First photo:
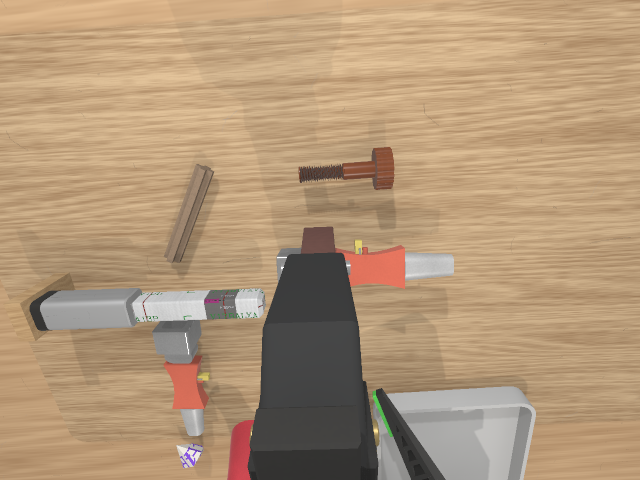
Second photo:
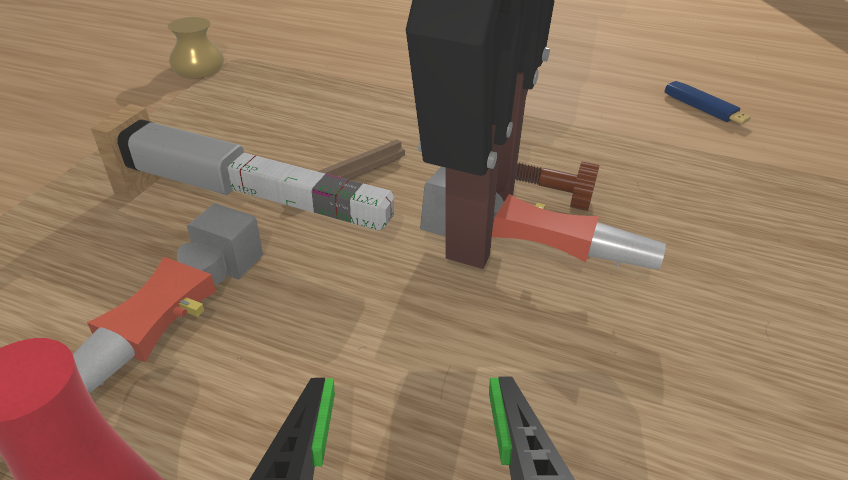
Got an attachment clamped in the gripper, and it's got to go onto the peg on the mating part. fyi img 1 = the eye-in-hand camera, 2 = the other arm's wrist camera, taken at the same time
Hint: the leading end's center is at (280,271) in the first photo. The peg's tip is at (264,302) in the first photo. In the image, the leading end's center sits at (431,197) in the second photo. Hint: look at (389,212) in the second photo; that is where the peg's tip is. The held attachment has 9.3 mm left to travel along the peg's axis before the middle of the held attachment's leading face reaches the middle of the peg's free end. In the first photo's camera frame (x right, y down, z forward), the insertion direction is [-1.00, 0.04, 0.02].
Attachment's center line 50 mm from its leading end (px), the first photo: (382,267)
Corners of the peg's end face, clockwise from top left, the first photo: (264,291), (266,305), (263,314), (261,299)
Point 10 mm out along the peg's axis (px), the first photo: (283,301)
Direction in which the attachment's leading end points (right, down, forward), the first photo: [-1.00, 0.04, 0.02]
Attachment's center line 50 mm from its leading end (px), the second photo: (565,231)
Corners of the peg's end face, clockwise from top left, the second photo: (394,195), (394,214), (385,228), (384,209)
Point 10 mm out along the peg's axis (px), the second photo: (416,219)
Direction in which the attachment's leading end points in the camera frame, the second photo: [-0.93, -0.26, 0.26]
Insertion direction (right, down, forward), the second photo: [-0.93, -0.26, 0.26]
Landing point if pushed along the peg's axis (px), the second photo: (407,191)
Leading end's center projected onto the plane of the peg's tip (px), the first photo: (261,271)

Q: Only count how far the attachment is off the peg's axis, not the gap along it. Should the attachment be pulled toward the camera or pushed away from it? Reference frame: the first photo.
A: pushed

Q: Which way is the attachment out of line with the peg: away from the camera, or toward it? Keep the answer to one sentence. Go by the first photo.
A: It is out of line toward the camera.

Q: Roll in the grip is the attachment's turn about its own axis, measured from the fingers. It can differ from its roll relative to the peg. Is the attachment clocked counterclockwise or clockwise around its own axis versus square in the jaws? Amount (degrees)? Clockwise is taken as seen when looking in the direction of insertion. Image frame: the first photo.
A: Clockwise, 16 degrees

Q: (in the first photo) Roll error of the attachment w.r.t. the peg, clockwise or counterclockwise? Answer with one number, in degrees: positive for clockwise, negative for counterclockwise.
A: 10

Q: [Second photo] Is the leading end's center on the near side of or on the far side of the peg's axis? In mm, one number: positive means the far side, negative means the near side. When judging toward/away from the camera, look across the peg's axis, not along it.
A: 13.8

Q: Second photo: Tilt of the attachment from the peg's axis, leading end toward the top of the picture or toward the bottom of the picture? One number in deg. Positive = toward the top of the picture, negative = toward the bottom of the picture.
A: 0
